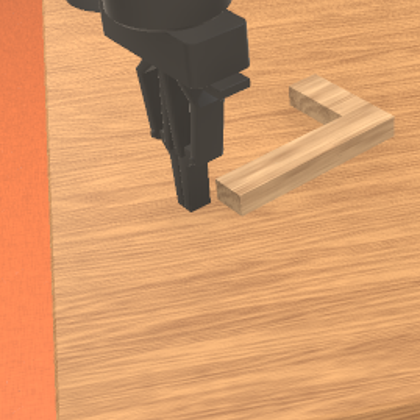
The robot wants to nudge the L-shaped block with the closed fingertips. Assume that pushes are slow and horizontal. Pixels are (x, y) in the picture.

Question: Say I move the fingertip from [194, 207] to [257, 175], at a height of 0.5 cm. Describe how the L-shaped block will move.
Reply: It slides along with almost no turn.
